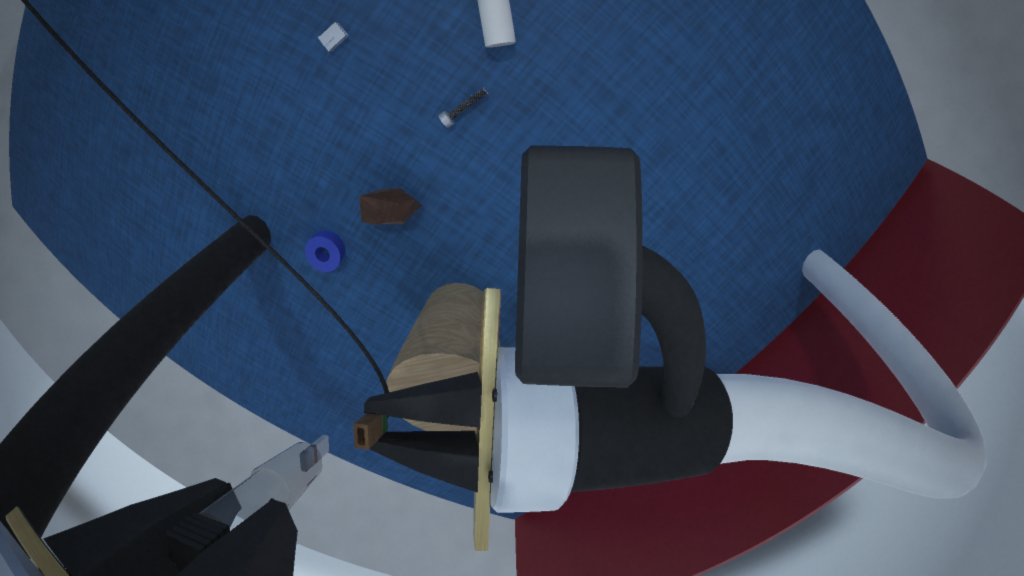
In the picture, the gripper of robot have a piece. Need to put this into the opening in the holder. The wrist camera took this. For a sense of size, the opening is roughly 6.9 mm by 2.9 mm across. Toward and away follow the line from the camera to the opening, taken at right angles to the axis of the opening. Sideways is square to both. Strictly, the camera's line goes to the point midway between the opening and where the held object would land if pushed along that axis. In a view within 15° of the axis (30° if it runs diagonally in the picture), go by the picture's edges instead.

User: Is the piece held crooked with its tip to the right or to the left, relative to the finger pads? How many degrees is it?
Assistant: Left, 6°
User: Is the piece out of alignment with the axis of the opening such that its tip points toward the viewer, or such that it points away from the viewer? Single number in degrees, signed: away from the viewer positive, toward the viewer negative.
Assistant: +2
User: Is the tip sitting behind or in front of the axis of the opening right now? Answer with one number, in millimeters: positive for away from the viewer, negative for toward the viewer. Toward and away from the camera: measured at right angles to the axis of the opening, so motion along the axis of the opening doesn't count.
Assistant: +6.7
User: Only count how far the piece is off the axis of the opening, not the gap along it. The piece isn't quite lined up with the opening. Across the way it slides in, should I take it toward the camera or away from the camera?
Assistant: toward
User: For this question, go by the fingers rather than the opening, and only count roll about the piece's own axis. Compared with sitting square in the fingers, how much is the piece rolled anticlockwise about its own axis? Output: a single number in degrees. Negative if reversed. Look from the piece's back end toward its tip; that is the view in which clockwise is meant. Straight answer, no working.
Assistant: 0
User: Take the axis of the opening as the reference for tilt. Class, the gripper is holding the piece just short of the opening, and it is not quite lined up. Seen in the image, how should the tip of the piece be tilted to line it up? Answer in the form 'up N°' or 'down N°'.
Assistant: down 2°
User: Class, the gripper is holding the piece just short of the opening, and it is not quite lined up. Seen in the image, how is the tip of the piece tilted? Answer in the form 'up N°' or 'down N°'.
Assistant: up 2°
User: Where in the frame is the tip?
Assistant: (326, 442)
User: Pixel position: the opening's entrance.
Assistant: (361, 436)
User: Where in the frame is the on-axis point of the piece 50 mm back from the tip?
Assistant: (250, 508)
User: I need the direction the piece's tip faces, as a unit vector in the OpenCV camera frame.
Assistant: [-0.08, 0.05, 1.00]
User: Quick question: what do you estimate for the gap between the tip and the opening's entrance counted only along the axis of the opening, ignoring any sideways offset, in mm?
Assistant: 11.0 mm
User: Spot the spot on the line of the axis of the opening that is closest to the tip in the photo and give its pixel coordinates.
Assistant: (349, 446)
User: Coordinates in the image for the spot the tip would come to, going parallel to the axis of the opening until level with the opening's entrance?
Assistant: (338, 433)
